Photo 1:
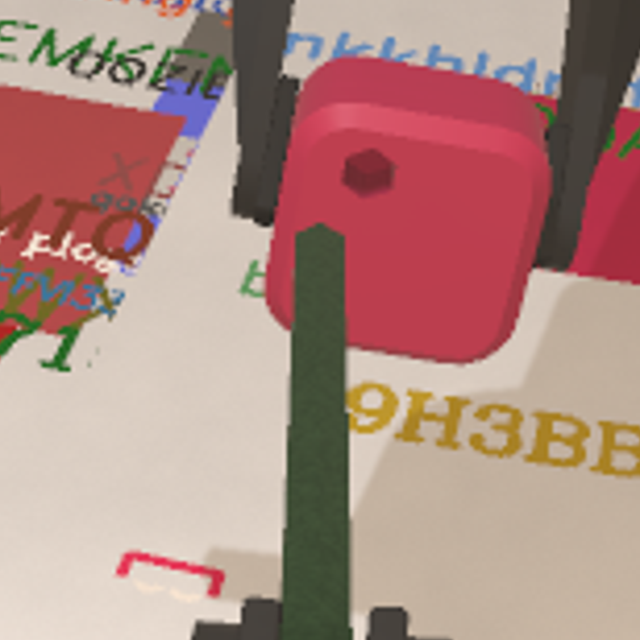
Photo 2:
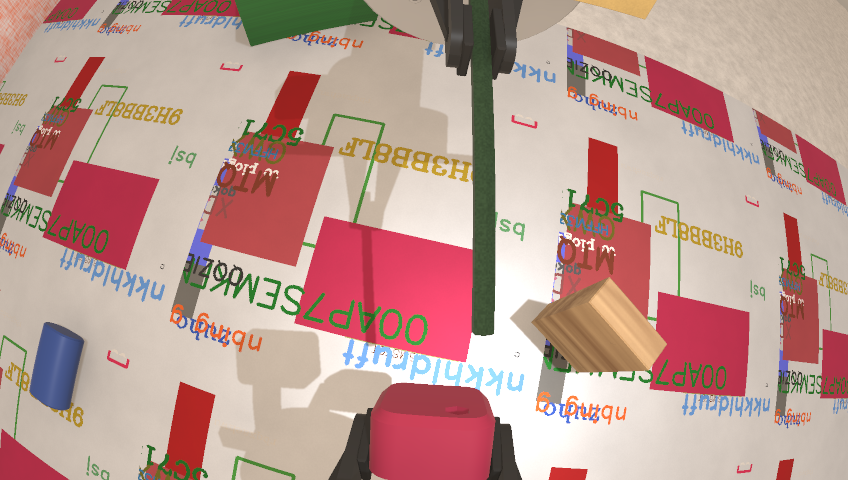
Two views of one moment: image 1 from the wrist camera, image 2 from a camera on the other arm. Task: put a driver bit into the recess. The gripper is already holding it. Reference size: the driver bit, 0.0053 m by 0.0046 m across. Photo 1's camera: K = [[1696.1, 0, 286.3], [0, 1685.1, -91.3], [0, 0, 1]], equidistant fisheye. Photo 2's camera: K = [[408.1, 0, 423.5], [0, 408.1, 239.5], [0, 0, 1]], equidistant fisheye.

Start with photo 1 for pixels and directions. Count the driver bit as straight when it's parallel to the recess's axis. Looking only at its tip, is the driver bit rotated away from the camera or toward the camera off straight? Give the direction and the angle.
Away from the camera, 2°
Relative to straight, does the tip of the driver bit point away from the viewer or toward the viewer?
away
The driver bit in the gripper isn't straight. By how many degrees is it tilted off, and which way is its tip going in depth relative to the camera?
2°, tip away from the camera
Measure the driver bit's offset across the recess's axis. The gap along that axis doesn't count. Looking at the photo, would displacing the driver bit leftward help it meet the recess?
No
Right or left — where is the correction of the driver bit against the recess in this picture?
Right
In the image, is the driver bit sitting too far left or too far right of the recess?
Left
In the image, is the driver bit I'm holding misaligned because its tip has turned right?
No
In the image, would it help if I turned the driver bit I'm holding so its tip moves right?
Yes
